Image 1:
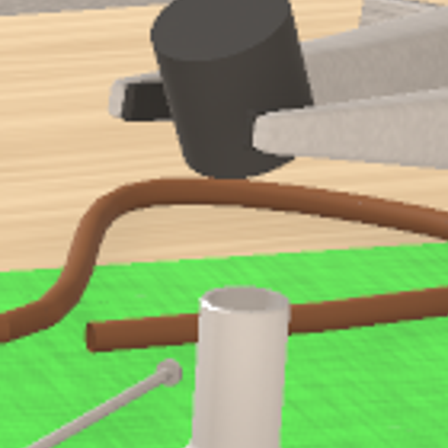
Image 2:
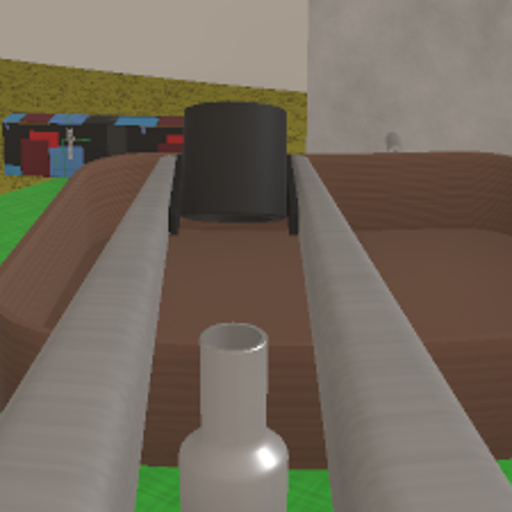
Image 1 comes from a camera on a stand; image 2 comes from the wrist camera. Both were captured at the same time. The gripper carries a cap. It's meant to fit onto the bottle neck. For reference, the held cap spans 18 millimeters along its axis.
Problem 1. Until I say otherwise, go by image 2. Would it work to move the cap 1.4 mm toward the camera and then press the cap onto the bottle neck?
Not yet. Swing the cap's tail end 25° toward the camera, pivoting on its leading end. Then make that move, and push it straight on.
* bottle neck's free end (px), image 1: (245, 299)
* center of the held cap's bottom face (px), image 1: (250, 138)
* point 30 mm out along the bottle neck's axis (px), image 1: (261, 68)
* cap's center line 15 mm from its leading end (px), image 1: (225, 39)
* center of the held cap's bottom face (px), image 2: (233, 218)
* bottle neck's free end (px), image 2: (233, 336)
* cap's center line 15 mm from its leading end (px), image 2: (235, 130)
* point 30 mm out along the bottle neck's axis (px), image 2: (233, 171)
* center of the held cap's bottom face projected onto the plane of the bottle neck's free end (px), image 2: (233, 333)
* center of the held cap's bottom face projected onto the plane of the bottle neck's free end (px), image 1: (239, 301)
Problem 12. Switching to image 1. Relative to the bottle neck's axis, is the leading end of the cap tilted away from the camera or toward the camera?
away
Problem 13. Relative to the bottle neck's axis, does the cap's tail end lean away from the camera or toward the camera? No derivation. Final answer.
toward
